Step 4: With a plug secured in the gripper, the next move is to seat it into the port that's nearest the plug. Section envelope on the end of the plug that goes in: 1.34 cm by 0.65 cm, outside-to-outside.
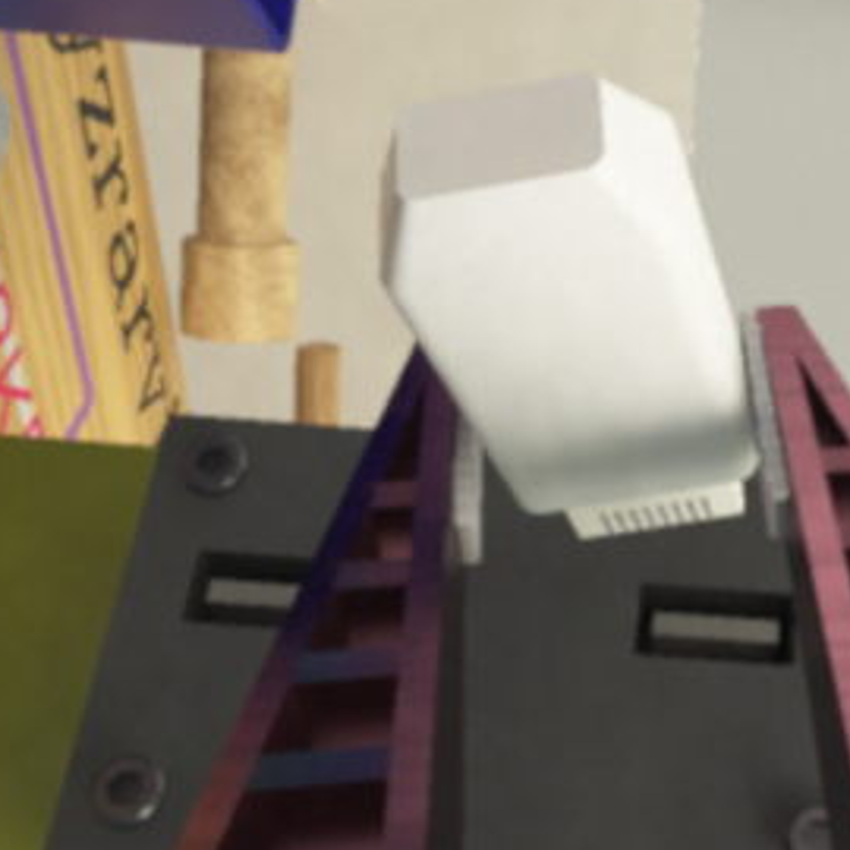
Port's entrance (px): (716, 624)
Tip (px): (659, 491)
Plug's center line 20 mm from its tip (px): (603, 367)
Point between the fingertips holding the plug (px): (610, 339)
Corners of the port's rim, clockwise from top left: (640, 582), (796, 593), (794, 666), (633, 654)
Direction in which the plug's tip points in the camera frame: [0.15, 0.51, 0.85]
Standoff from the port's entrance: 12.5 mm
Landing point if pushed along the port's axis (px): (655, 557)
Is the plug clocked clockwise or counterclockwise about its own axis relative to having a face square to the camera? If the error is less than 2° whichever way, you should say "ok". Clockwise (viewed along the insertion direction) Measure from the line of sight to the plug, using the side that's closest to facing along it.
Clockwise
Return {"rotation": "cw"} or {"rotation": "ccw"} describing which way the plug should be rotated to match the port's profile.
{"rotation": "cw"}
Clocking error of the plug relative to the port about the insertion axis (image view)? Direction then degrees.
CCW 9 deg
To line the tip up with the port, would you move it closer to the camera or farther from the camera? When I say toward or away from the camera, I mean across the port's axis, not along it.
Closer
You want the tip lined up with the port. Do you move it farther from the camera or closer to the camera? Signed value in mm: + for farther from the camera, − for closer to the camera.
-5.7
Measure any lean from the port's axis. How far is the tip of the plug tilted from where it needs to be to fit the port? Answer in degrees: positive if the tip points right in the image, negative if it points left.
+12°
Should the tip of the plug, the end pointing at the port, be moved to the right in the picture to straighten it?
No
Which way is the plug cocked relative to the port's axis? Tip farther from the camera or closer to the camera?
Farther
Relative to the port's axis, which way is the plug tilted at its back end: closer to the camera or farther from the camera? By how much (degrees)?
3° closer
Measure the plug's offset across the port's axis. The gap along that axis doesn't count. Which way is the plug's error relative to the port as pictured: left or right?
Left
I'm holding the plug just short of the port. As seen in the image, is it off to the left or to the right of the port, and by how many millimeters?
To the left, 5.8 mm
